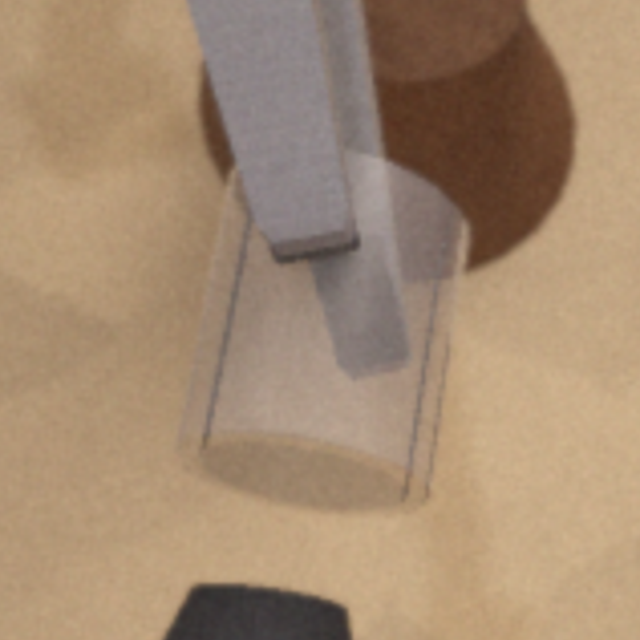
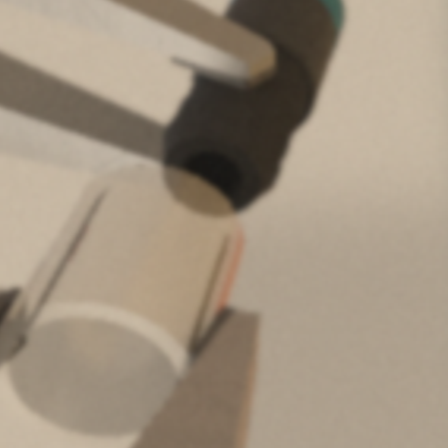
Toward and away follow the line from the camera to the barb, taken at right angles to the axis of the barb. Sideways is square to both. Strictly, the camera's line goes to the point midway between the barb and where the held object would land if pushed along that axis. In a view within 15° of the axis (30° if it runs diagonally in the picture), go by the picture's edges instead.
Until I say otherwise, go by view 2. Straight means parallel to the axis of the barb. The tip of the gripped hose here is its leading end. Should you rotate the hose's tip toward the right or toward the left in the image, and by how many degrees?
Toward the right, 2°
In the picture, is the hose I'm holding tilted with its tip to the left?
Yes
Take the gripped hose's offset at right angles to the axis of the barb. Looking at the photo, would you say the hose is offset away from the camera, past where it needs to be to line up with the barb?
Yes
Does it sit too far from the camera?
Yes.
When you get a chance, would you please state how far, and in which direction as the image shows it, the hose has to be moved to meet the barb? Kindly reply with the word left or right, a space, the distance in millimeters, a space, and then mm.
right 2.8 mm
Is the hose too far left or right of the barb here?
left
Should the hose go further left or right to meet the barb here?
right
